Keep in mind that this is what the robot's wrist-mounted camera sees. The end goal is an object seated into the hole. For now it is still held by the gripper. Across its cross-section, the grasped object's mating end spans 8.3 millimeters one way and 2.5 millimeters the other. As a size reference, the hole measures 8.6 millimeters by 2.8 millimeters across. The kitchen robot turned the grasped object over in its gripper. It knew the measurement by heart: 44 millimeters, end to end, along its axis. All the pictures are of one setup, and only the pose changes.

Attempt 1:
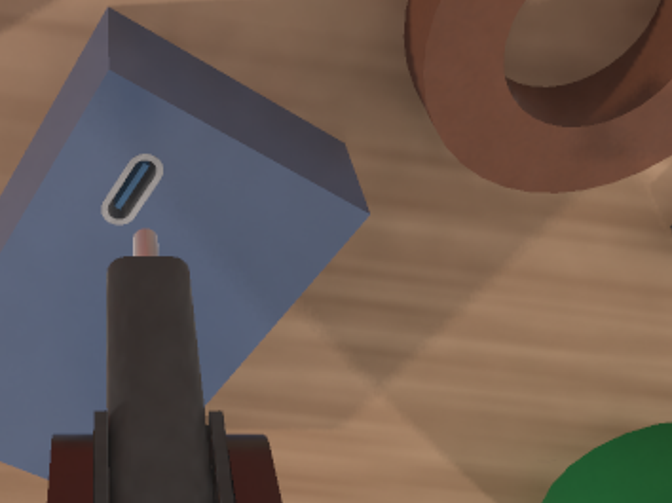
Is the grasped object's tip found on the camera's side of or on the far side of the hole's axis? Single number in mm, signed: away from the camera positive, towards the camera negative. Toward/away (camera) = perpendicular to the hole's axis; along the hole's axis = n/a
-1.8
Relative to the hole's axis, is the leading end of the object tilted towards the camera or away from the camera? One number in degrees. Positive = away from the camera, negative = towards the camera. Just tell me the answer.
0.0
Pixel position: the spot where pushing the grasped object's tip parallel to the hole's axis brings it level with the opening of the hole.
(139, 175)
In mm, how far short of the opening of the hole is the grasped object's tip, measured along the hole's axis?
17.5 mm

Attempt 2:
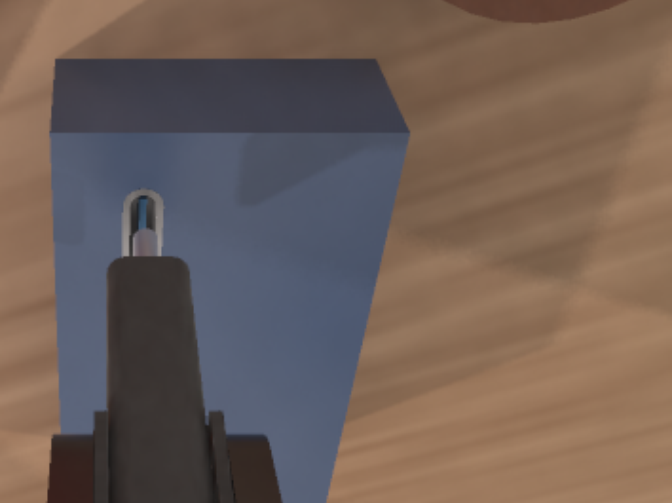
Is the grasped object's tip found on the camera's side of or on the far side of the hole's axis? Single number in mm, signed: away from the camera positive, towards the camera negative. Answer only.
0.0
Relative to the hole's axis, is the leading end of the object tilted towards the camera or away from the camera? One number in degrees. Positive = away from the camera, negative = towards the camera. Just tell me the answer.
0.0
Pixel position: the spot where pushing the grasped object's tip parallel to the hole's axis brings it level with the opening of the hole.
(142, 230)
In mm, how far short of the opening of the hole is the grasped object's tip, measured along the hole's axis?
5.9 mm

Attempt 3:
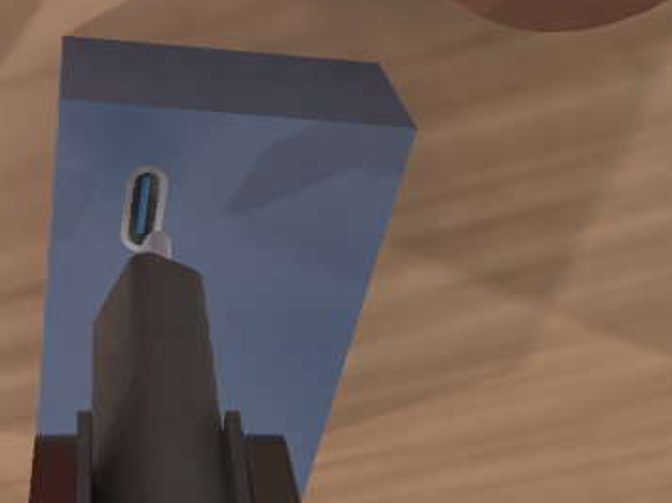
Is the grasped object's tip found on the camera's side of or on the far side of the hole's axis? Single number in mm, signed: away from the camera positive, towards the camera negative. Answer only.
2.7
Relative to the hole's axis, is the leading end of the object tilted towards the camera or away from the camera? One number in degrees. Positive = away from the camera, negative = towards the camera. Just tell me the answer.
-2.8
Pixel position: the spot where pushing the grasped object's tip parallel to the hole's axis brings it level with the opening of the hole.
(141, 232)
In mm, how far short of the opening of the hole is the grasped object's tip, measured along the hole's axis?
6.0 mm

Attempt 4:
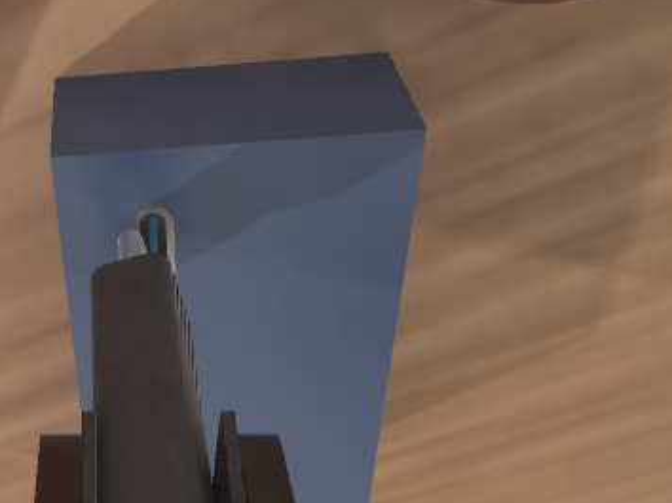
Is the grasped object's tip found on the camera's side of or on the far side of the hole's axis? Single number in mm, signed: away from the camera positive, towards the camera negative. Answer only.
0.5
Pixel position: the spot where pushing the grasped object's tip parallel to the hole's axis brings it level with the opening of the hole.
(137, 254)
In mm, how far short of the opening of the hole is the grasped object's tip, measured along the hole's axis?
1.4 mm

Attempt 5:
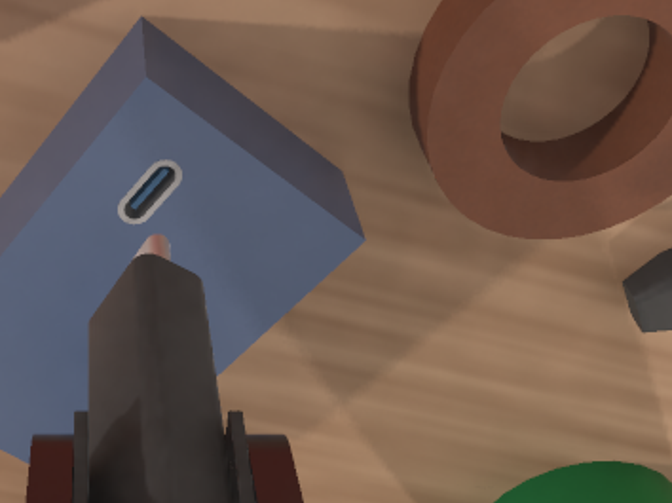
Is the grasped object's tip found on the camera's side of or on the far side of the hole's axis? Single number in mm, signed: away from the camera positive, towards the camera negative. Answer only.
-5.2
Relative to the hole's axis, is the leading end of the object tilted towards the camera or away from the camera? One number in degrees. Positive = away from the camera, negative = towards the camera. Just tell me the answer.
0.5
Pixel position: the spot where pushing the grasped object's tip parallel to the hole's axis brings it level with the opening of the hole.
(136, 155)
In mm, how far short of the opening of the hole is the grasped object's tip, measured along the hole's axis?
22.8 mm

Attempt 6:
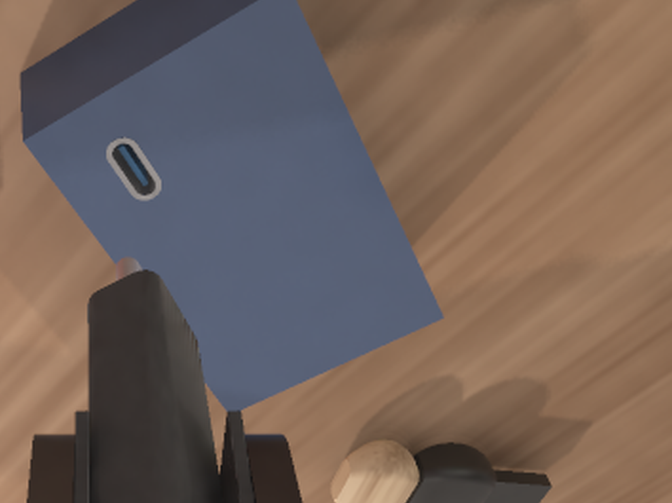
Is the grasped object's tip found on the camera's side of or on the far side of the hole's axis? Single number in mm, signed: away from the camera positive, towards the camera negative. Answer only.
-4.6
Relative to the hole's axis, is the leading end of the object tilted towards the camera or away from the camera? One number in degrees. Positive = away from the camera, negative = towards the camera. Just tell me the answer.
9.8
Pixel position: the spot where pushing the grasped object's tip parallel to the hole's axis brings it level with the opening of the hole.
(116, 140)
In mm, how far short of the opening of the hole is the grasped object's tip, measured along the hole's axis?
29.5 mm

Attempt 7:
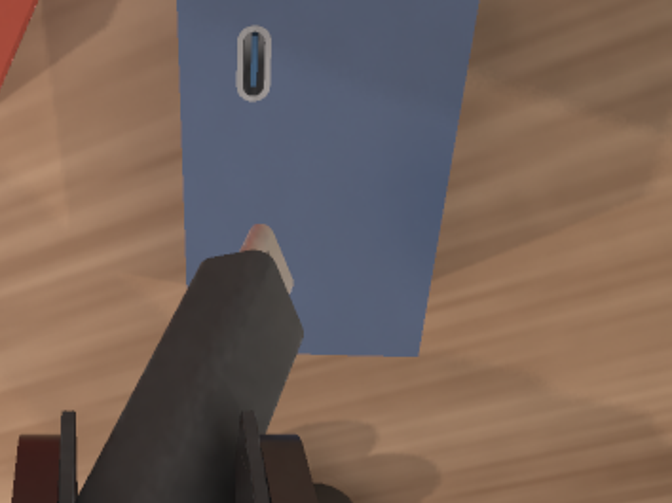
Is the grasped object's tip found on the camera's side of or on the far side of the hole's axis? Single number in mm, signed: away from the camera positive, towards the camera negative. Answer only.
0.9
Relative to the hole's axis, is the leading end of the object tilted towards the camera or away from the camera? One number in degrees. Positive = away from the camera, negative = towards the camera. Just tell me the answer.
-1.9
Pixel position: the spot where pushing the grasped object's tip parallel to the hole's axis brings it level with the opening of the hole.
(280, 71)
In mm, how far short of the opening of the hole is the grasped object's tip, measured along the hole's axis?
40.9 mm

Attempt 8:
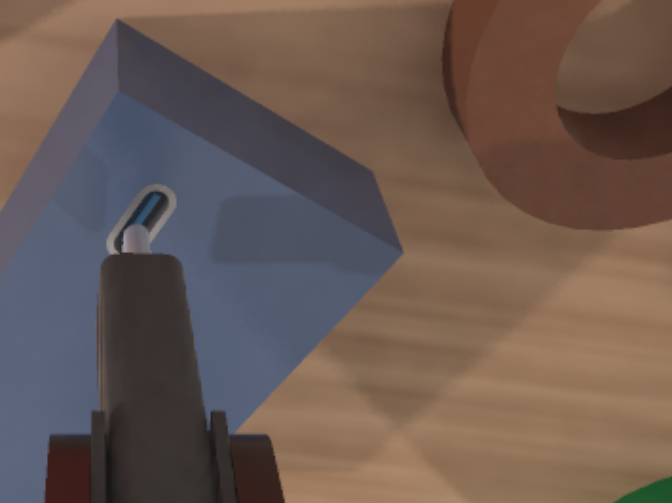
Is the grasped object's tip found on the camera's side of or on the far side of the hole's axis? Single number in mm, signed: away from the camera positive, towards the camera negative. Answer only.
1.2
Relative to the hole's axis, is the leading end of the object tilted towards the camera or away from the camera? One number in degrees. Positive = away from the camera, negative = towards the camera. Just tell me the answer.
-1.2
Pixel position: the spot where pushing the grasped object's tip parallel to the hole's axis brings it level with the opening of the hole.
(132, 233)
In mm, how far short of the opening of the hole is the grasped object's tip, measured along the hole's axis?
4.5 mm
